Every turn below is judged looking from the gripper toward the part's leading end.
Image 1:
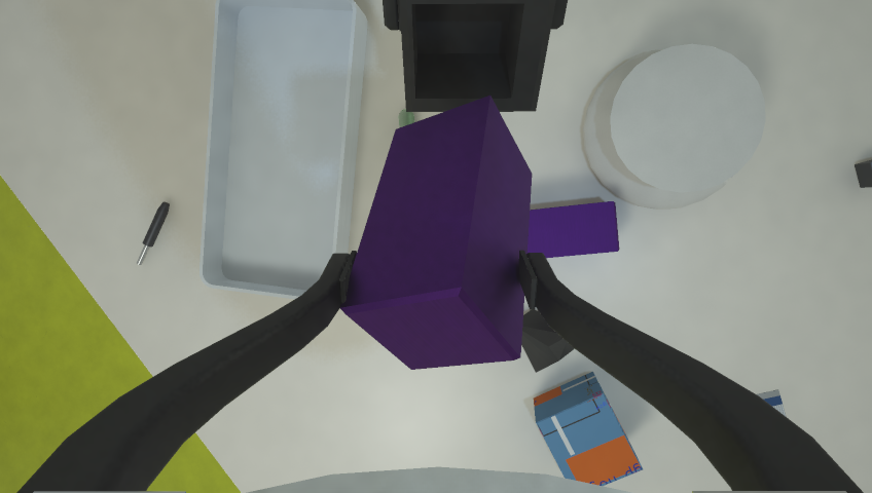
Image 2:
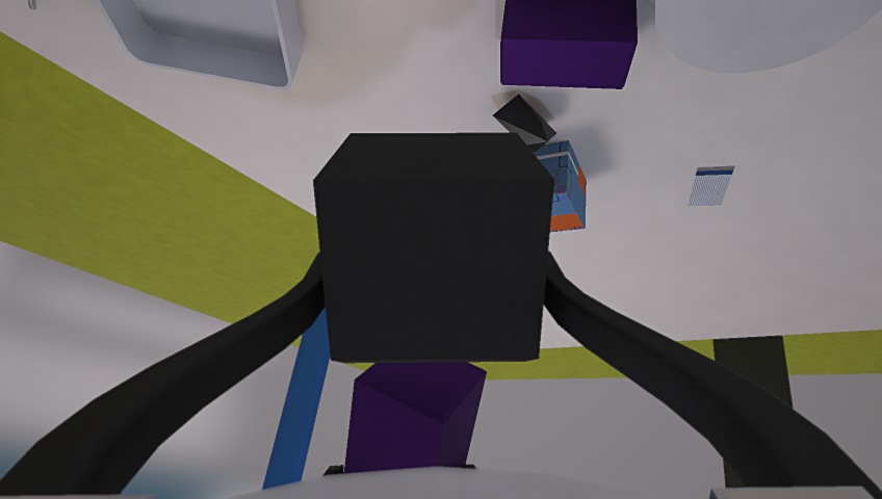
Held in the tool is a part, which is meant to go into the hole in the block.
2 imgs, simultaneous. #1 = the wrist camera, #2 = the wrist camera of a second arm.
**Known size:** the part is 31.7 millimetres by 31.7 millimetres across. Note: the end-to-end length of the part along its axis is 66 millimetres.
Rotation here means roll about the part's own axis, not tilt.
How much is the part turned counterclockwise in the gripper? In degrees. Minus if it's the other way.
29
